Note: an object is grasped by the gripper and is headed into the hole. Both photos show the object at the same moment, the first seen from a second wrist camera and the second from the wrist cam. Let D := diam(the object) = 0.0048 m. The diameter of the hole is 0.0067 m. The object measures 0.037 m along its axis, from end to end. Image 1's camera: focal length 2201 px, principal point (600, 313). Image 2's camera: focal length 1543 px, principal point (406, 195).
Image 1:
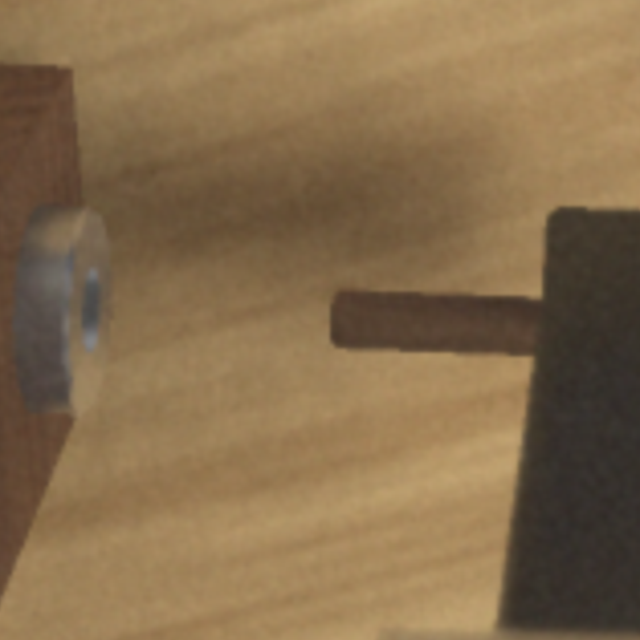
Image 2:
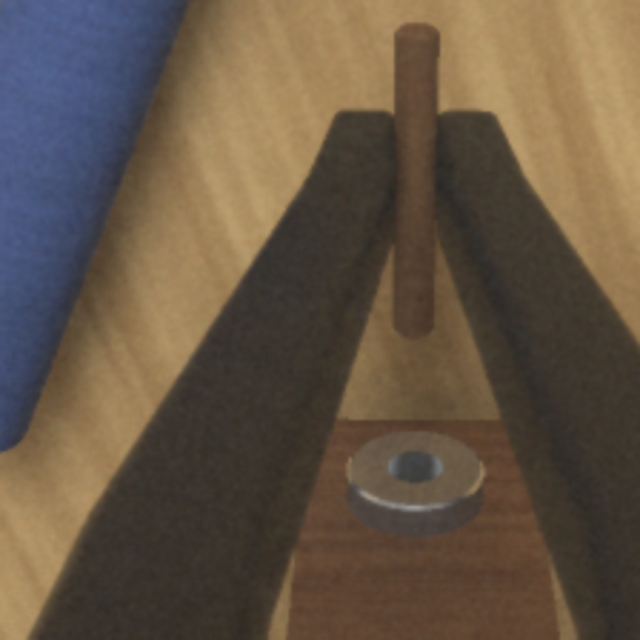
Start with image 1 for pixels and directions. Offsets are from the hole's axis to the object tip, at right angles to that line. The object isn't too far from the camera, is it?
No, it isn't.
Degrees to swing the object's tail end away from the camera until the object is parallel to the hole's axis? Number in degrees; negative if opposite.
0
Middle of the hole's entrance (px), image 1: (91, 310)
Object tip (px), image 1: (332, 319)
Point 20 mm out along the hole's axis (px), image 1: (342, 319)
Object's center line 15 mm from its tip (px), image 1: (520, 326)
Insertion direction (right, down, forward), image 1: [-1.00, -0.04, -0.02]
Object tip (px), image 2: (413, 330)
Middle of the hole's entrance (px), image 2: (415, 466)
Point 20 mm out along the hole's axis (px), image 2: (417, 322)
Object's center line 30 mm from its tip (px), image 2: (416, 86)
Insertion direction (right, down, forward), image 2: [-0.01, 0.91, 0.41]
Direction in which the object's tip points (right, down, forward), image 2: [-0.01, 0.91, 0.41]
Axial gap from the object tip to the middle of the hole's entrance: 0.0193 m
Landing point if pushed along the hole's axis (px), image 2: (411, 470)
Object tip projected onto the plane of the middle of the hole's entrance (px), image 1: (89, 310)
